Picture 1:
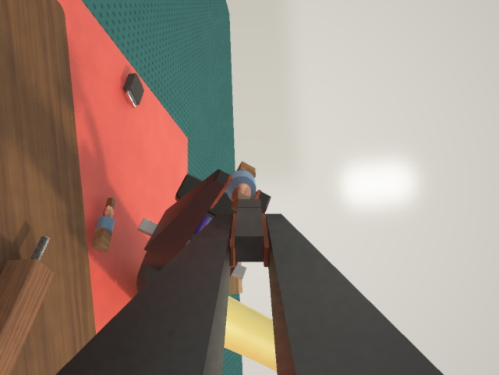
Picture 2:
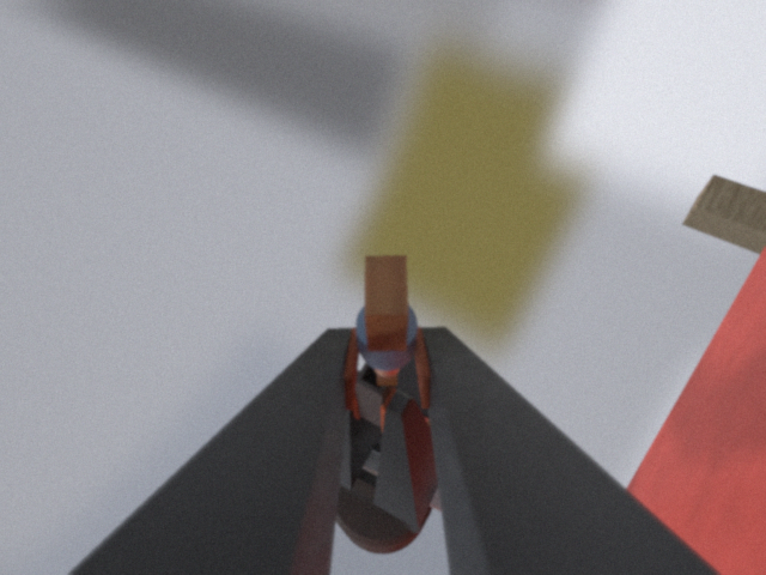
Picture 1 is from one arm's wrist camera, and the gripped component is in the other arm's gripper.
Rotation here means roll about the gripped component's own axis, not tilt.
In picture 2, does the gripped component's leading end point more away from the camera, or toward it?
away

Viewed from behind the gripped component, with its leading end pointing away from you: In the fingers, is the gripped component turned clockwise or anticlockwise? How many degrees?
0°

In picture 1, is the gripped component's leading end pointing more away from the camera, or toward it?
toward
